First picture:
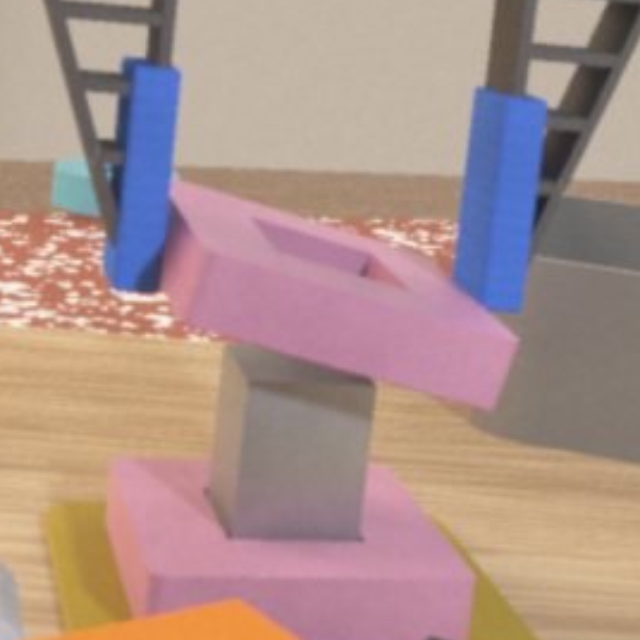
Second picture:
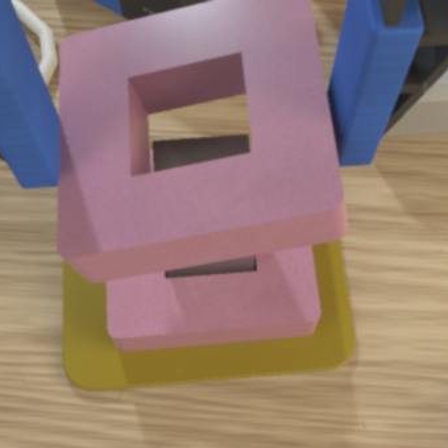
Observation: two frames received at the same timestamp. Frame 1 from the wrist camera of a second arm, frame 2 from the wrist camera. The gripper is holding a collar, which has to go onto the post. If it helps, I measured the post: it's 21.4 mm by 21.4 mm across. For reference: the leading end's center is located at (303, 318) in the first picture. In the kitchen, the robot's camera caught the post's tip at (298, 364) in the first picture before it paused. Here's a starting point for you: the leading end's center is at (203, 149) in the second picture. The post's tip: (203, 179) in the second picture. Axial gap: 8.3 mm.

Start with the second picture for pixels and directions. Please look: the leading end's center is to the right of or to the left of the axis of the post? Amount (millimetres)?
Right, 0.4 mm
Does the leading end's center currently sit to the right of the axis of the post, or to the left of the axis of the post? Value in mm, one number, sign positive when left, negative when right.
-0.4
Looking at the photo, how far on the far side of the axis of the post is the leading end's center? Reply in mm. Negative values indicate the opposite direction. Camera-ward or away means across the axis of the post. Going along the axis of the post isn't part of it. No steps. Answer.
+2.1
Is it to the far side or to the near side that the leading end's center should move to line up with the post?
Near side
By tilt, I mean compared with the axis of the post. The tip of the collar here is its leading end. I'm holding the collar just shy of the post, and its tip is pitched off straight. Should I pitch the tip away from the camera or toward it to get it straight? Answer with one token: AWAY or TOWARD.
AWAY
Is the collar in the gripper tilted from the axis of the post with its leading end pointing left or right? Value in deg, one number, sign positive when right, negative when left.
+13
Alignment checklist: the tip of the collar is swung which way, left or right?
right
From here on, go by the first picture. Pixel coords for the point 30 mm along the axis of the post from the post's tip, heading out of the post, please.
(317, 186)
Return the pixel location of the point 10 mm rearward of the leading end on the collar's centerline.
(323, 262)
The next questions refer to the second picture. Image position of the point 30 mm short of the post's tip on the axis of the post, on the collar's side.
(197, 86)
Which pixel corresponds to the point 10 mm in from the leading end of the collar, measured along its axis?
(189, 118)
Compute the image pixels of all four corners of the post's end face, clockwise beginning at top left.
(151, 140), (248, 134), (258, 219), (156, 227)
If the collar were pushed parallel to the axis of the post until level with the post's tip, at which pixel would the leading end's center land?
(205, 171)
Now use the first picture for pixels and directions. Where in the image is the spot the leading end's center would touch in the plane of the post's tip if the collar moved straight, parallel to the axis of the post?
(298, 367)
